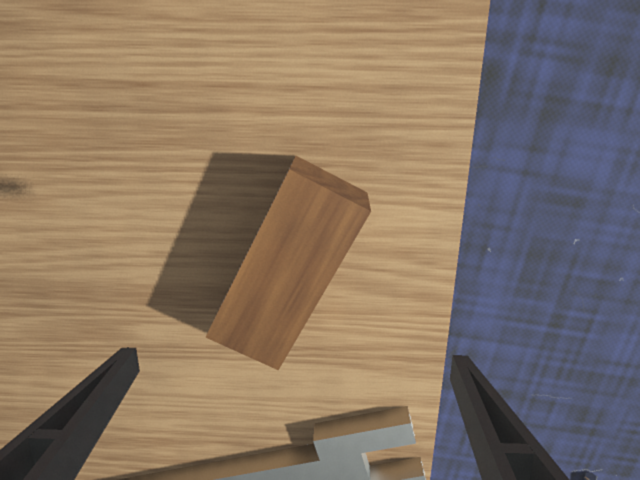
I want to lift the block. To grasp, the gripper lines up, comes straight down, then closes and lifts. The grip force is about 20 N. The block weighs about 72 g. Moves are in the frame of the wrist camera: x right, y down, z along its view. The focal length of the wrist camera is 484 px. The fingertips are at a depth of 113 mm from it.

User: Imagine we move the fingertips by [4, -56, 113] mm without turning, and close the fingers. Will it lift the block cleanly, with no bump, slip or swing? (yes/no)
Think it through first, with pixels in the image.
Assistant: Open fingertips: [237, 180] and [393, 182]
Their height above the table: 14 mm
Way in: clear.
The fingers overlap it by 18 mm from their tips.
They meet a corner or a slope.
That's too steep for friction to hold.
Answer: no

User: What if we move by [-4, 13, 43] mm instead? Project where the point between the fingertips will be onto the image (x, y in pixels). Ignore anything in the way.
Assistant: [288, 369]

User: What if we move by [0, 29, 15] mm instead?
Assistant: [295, 461]

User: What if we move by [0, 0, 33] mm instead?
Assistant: [298, 335]

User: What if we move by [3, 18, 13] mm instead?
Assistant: [308, 417]

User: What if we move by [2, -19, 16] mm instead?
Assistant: [304, 275]
